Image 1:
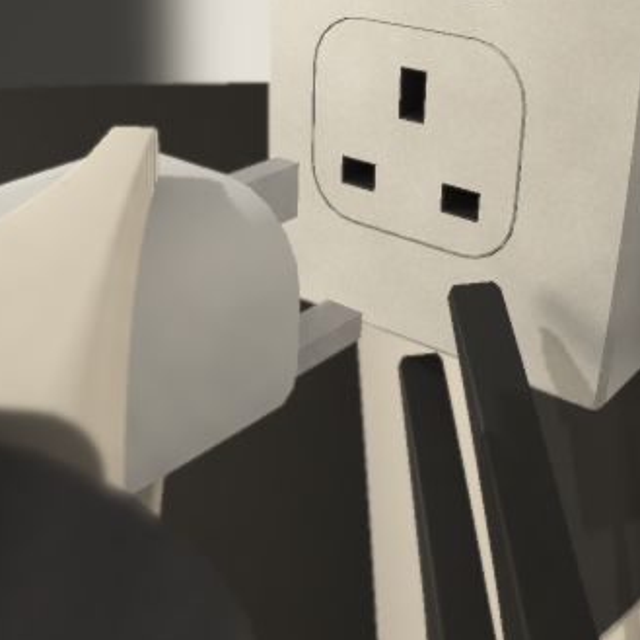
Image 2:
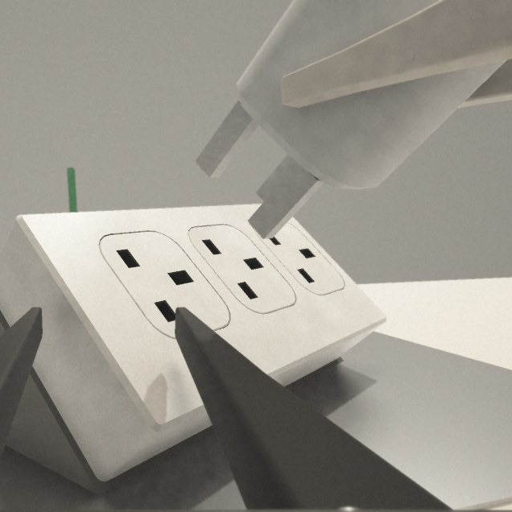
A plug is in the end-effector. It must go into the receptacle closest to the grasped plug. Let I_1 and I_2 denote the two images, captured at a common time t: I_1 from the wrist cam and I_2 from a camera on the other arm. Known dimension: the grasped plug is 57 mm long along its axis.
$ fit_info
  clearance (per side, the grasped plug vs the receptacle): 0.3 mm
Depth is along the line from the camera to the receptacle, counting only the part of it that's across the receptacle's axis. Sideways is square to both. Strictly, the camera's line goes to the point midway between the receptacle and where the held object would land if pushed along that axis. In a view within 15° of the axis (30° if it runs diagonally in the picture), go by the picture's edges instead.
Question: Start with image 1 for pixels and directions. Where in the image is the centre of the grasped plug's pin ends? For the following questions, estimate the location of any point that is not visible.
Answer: [288, 234]
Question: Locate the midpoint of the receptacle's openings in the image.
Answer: [410, 136]
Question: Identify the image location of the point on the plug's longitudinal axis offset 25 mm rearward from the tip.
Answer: [162, 290]
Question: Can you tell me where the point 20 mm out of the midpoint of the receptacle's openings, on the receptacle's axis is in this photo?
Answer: [341, 163]
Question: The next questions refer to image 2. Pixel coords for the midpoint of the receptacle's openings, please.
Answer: [166, 280]
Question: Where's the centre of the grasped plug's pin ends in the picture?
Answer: [251, 199]
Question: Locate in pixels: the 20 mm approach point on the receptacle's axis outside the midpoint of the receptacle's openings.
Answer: [201, 236]
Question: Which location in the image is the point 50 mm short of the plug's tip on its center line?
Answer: [409, 11]
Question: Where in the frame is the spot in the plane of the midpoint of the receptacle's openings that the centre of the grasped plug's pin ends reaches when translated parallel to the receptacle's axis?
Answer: [169, 297]
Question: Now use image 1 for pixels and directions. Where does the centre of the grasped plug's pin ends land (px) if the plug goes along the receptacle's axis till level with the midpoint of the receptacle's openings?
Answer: [440, 166]
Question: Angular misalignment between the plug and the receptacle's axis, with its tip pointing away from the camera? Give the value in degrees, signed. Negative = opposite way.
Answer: 0
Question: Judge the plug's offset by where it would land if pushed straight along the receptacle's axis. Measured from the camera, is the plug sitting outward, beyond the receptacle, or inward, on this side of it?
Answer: Inward
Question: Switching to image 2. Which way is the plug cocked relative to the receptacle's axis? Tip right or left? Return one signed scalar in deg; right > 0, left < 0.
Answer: 0
